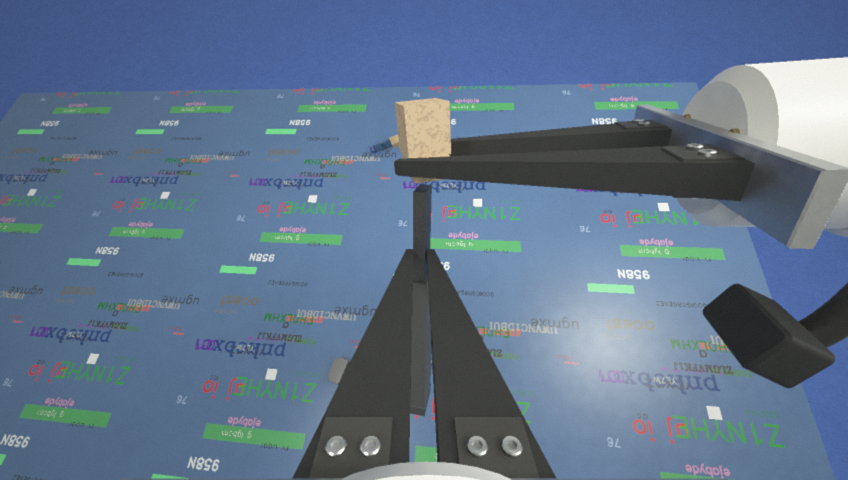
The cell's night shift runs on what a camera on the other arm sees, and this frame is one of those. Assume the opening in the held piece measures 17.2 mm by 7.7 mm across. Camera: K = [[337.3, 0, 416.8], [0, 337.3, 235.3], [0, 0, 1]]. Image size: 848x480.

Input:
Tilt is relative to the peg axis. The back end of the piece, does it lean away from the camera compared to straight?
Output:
No
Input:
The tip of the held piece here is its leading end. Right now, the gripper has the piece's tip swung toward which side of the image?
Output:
Right
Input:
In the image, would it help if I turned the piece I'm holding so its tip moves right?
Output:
No
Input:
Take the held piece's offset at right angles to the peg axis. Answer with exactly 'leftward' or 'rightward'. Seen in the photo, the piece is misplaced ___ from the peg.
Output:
rightward
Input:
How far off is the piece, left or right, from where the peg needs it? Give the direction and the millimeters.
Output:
1.3 mm right
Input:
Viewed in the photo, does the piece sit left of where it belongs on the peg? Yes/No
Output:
No
